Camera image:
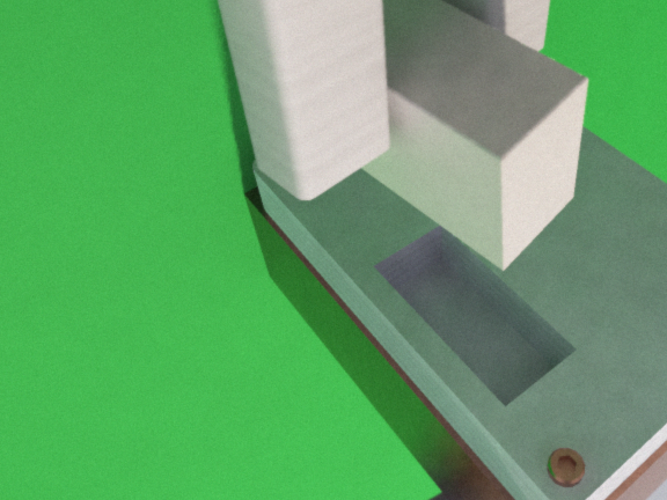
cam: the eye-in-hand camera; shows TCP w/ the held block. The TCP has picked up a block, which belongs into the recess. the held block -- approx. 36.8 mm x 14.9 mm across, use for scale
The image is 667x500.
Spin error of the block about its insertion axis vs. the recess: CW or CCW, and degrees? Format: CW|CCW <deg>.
CCW 8
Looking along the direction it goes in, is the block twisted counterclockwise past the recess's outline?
Yes.
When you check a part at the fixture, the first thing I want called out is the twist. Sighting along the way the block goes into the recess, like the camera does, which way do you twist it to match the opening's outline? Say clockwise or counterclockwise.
clockwise
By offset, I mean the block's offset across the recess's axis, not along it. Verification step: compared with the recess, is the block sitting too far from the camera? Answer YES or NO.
NO
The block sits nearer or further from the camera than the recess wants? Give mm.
Nearer, 5.2 mm.
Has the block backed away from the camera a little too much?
No
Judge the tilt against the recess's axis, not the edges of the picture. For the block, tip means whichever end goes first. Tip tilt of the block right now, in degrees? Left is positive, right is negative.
-4°
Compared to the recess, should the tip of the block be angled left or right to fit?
Left.
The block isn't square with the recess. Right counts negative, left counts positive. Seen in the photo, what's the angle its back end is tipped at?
4°
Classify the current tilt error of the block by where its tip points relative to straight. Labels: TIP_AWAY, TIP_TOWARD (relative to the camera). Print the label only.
TIP_AWAY
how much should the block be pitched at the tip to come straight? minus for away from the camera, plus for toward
+8°
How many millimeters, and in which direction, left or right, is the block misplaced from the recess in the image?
5.8 mm, left
